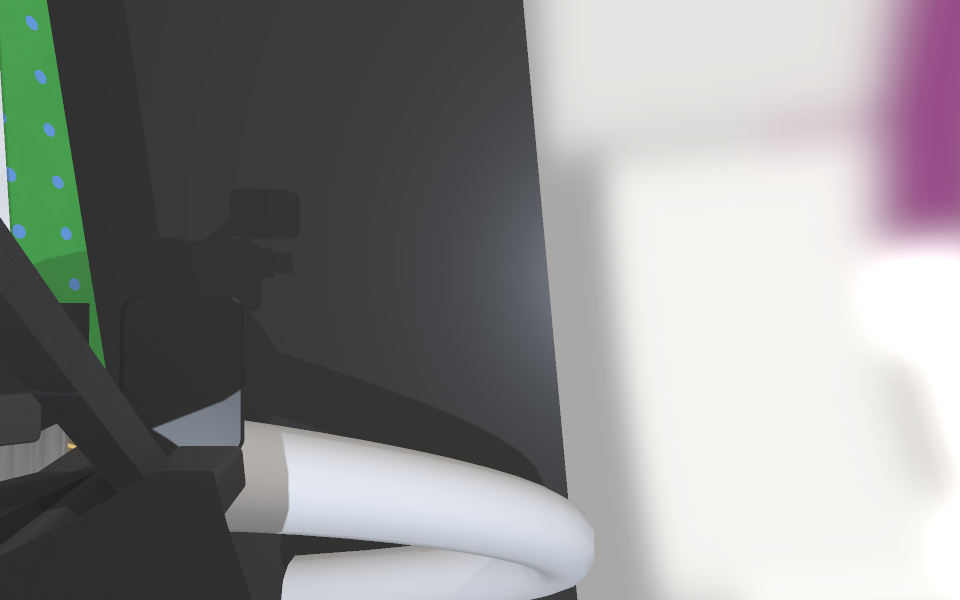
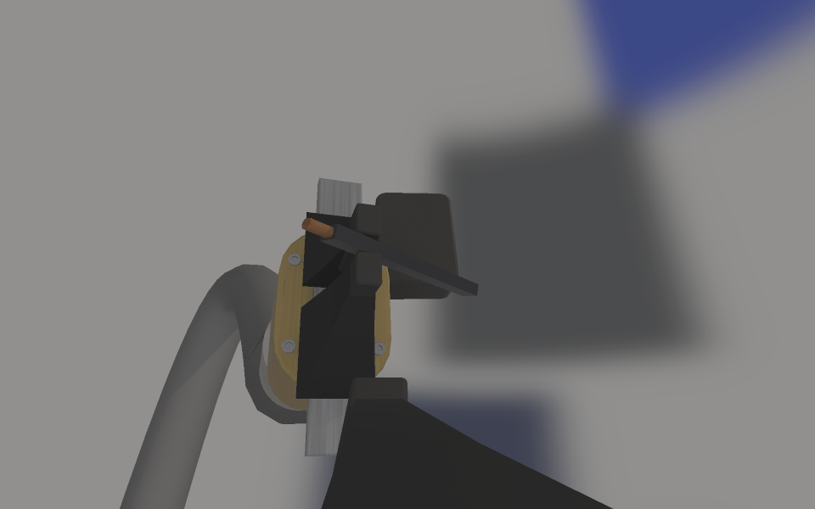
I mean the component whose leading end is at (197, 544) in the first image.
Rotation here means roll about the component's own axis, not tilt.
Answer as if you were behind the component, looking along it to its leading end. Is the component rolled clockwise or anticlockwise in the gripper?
Anticlockwise
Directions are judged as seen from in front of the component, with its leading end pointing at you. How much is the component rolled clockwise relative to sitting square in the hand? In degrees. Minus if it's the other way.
15
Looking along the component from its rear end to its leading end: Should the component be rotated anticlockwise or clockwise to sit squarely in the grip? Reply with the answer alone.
Clockwise
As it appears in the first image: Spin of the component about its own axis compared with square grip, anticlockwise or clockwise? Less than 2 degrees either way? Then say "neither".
Anticlockwise
